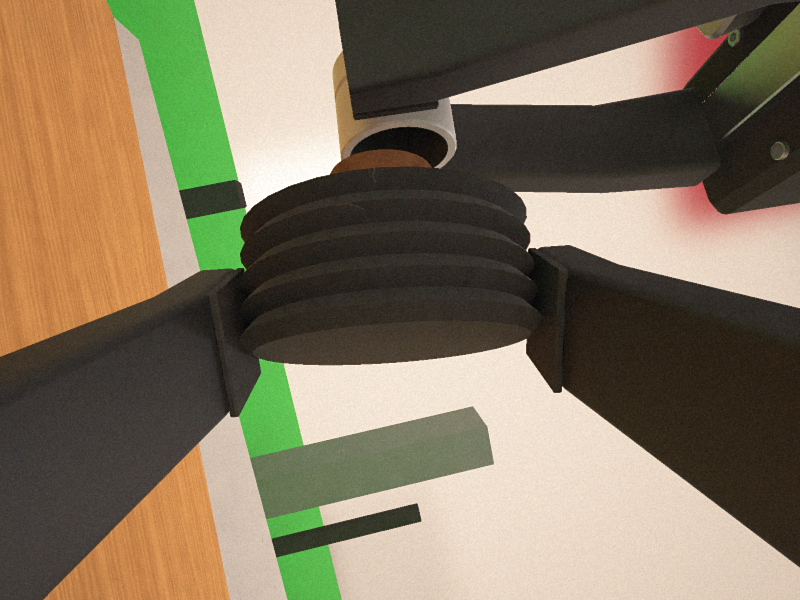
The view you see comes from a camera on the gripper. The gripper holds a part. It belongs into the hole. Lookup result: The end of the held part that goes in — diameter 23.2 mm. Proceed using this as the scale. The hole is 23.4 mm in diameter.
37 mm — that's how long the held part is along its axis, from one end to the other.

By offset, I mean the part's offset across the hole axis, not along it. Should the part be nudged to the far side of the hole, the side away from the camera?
Yes
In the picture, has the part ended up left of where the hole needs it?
Yes
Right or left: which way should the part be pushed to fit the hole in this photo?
It should be pushed to the right.
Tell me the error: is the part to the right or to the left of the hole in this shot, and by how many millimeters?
To the left, 4.6 millimeters
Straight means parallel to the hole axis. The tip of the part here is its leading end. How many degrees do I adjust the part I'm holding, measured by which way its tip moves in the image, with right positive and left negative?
-3°
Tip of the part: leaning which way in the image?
Right
